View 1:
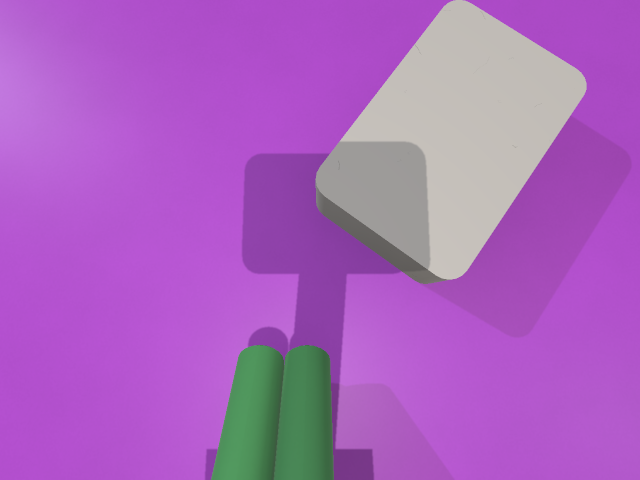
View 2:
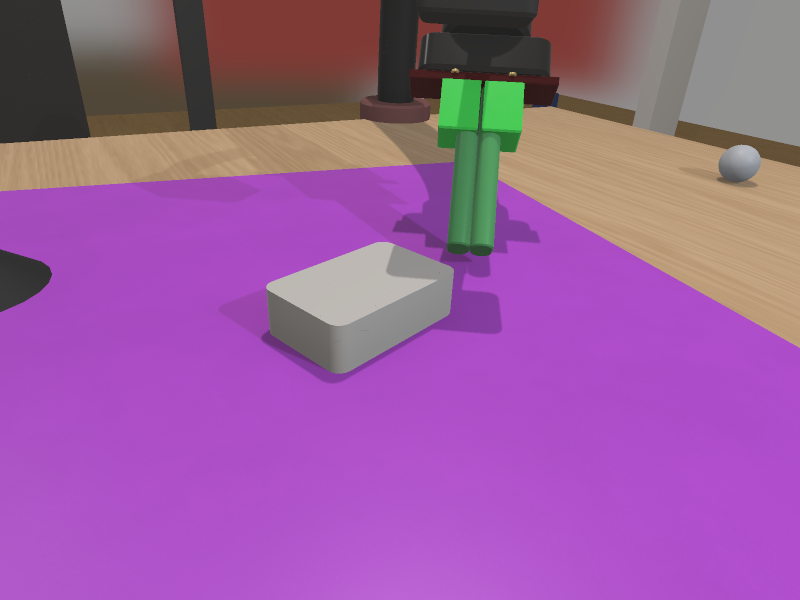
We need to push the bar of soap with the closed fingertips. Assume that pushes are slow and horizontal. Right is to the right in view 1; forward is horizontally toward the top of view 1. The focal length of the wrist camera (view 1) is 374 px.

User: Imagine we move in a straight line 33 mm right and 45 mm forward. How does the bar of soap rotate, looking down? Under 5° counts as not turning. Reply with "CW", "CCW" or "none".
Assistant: none

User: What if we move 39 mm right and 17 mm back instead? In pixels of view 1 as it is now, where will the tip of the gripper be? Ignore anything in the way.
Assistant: (420, 429)

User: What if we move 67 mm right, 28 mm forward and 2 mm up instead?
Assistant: (509, 269)
